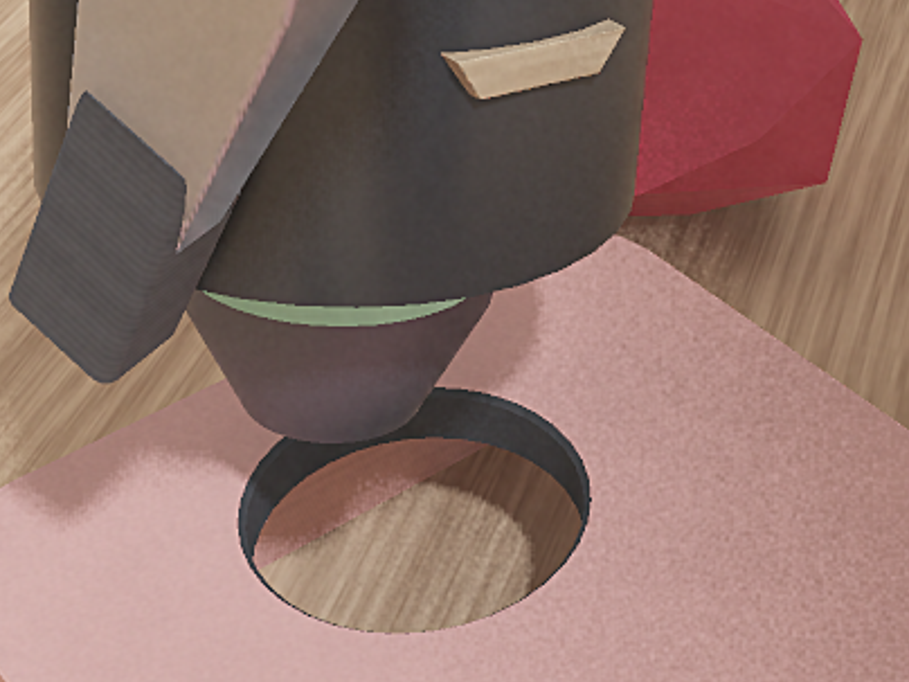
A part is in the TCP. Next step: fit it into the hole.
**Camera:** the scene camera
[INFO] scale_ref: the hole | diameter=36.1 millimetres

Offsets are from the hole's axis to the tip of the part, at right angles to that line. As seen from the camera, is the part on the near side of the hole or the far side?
far

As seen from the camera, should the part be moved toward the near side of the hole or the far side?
near

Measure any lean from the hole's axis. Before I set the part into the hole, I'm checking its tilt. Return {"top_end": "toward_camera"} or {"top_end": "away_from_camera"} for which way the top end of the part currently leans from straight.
{"top_end": "away_from_camera"}

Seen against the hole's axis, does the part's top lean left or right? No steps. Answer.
Right

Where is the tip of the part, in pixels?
[331, 394]

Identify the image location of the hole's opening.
[415, 501]

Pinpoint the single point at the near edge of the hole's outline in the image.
[431, 625]

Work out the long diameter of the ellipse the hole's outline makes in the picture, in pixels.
340 px

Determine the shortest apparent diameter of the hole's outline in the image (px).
232 px

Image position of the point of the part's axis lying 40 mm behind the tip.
[345, 31]

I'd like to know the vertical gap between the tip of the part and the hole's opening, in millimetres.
14.7 mm

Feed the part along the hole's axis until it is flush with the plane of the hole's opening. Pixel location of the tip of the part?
[344, 500]
